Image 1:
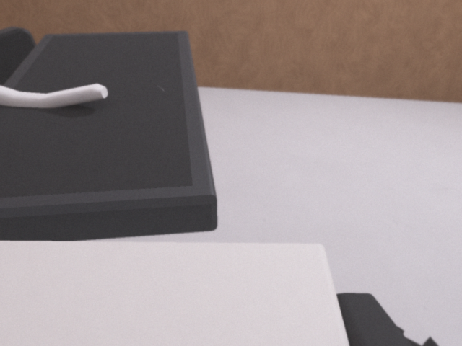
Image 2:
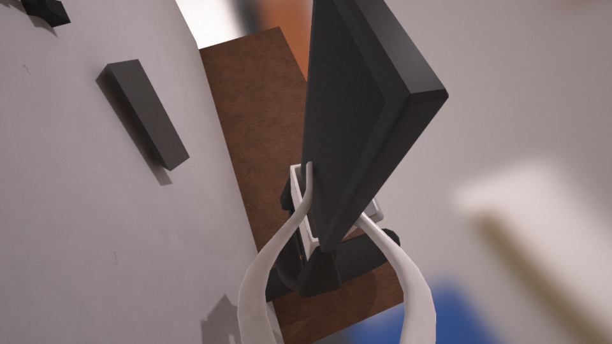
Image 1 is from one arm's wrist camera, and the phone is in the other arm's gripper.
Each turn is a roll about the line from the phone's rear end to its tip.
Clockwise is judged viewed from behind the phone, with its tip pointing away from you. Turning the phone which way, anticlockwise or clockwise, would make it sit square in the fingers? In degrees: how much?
clockwise, 13°
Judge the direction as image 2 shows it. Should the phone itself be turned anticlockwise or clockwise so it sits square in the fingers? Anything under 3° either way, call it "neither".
clockwise
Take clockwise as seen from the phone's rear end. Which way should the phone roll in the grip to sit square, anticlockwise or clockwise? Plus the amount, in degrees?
clockwise, 13°
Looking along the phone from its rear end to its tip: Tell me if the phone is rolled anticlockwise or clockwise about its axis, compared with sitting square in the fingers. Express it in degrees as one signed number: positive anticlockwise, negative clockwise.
13
